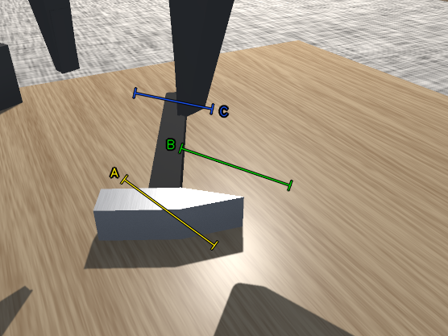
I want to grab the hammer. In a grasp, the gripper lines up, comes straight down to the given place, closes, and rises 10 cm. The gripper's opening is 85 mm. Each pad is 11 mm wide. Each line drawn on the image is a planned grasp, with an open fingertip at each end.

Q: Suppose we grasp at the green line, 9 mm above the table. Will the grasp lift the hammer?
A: No.
